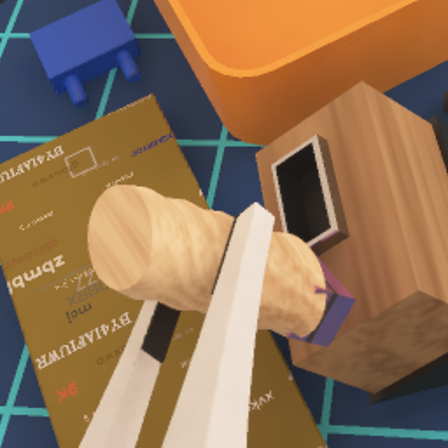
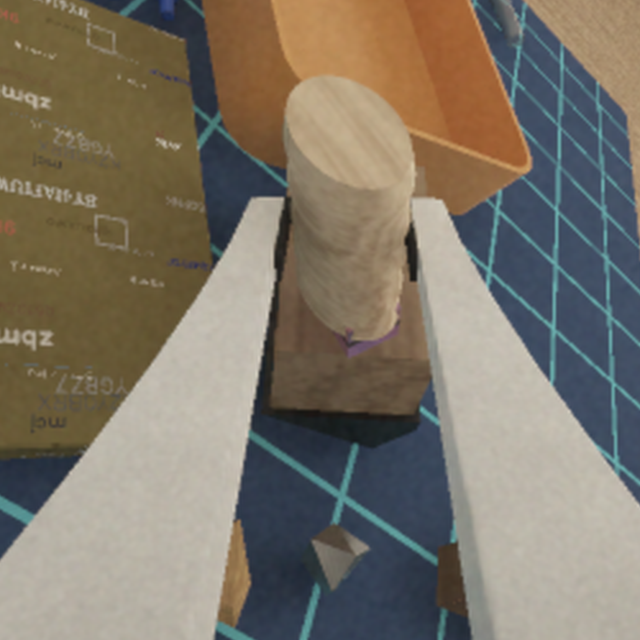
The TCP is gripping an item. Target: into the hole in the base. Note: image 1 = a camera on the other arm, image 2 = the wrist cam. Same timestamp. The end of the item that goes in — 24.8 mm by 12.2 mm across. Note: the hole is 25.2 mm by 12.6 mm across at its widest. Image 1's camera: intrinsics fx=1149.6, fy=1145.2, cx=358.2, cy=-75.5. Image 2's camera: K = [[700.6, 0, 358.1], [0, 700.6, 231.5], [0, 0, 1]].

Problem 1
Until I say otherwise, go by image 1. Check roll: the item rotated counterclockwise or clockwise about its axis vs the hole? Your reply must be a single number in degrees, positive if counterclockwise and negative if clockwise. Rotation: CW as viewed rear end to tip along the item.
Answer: 28
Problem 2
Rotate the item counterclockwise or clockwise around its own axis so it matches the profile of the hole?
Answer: clockwise
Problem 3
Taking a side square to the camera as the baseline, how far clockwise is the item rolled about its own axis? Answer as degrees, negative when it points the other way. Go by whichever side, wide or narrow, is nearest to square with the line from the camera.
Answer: 23
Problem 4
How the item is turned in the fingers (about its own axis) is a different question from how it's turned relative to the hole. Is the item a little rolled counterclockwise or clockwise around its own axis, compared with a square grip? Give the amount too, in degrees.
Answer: 28° counterclockwise
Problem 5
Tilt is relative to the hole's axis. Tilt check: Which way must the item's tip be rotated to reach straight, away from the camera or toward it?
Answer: The tip must be rotated 5° away from the camera.
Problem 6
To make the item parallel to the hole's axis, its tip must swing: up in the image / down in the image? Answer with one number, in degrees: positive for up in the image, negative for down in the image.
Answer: -5
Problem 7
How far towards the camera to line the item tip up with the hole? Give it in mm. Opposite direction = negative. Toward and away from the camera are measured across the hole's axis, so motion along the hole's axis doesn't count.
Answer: -19.1
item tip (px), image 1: [317, 292]
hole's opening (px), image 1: [302, 196]
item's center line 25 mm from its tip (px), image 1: [233, 268]
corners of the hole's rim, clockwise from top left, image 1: [275, 166], [311, 141], [331, 227], [291, 253]
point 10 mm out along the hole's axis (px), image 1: [275, 182]
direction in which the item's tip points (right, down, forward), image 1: [0.70, 0.40, 0.59]
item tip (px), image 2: [346, 305]
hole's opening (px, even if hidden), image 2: [346, 216]
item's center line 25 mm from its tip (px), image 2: [346, 238]
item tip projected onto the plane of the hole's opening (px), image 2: [345, 308]
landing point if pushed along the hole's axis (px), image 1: [321, 294]
